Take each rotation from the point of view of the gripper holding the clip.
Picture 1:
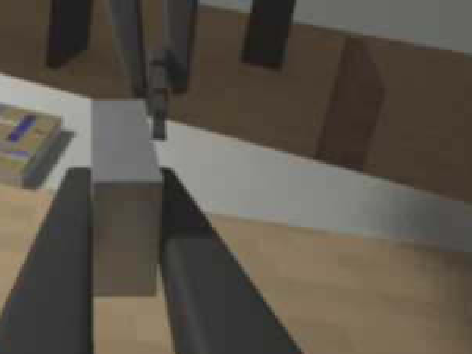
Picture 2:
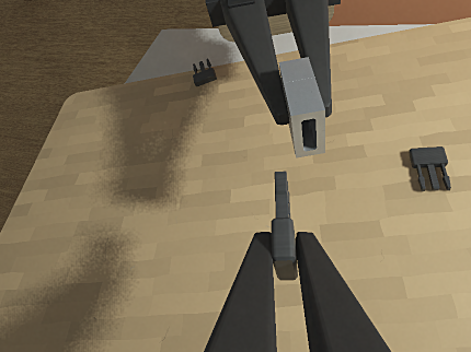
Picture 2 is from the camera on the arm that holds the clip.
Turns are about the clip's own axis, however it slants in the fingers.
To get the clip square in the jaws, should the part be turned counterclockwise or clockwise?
Clockwise
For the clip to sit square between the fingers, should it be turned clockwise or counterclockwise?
Clockwise
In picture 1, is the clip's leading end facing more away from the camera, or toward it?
Toward
